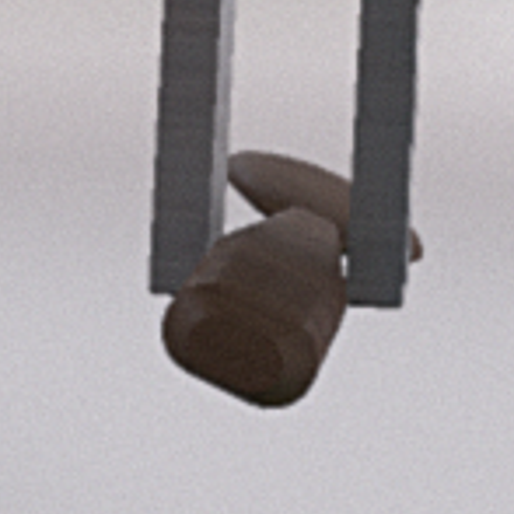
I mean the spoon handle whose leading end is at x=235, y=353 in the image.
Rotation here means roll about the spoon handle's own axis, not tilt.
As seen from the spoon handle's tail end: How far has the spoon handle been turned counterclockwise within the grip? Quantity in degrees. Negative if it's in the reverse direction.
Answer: 23
